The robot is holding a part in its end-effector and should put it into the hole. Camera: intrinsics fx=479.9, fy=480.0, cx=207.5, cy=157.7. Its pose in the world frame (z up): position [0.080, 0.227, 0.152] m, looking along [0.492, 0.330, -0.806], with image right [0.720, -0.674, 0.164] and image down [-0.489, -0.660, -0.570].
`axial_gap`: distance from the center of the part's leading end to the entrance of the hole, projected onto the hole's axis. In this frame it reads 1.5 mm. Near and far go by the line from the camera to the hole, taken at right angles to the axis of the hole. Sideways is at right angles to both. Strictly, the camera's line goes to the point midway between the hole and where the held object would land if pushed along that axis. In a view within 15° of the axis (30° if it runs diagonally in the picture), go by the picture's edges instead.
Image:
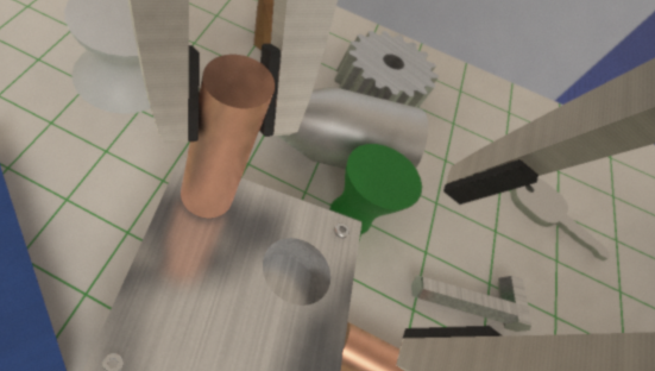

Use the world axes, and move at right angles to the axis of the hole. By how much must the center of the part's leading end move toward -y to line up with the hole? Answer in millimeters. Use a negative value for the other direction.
31.3

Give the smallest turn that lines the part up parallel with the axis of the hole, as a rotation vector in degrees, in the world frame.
[0, 2, 0]

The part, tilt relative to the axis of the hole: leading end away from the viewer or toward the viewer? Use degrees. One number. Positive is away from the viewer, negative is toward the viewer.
2

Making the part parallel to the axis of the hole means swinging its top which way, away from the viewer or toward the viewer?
Away

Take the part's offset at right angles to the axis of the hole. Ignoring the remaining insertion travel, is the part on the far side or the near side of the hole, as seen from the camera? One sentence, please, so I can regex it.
It is on the far side.

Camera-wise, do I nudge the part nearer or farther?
nearer

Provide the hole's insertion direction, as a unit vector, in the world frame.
[0.00, 0.00, -1.00]
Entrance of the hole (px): (296, 270)
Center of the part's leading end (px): (206, 194)
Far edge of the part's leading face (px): (218, 175)
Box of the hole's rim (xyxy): [262, 238, 330, 305]
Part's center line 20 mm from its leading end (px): (218, 153)
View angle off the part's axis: 31°
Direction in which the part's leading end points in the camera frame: [-0.14, 0.56, 0.82]
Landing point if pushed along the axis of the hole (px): (206, 196)
